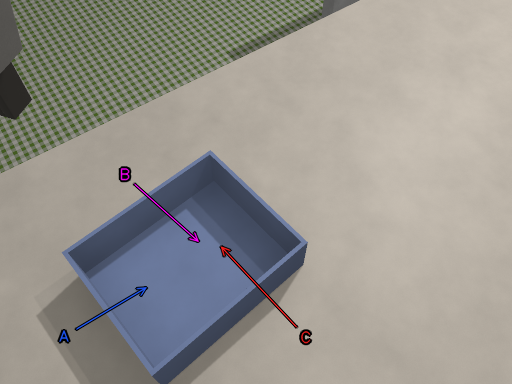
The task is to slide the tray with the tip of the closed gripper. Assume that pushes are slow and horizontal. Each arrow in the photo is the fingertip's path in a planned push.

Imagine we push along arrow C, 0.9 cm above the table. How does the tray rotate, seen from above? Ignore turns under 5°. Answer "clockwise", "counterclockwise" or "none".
counterclockwise

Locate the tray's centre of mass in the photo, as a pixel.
(190, 262)
